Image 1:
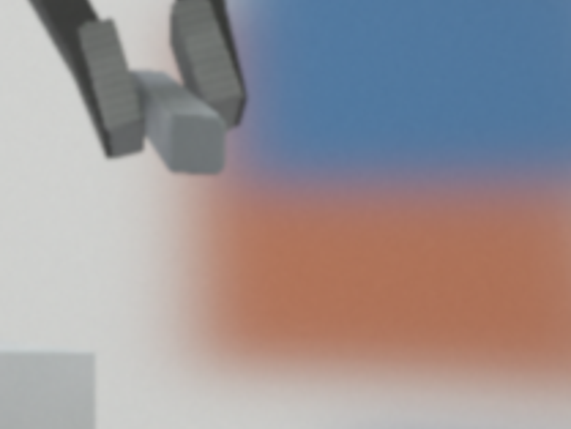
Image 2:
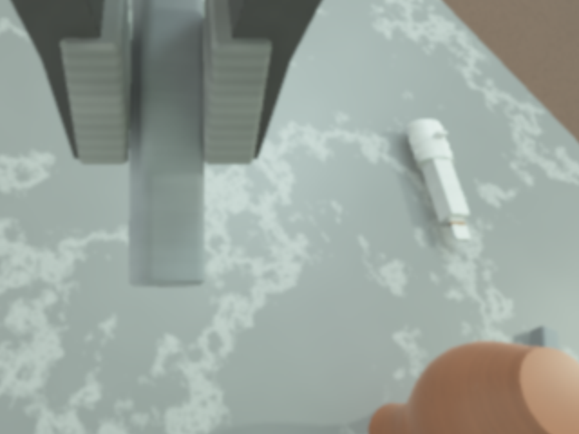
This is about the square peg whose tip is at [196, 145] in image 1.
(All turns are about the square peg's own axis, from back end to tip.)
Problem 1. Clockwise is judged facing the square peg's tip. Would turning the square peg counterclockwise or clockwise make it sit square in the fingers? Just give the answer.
Counterclockwise
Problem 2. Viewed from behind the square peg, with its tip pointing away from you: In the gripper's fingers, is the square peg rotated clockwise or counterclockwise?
Counterclockwise
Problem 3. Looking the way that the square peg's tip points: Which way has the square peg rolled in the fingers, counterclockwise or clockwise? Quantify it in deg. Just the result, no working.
16° counterclockwise
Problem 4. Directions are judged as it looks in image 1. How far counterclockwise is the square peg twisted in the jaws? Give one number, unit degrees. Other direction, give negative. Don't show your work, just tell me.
-16
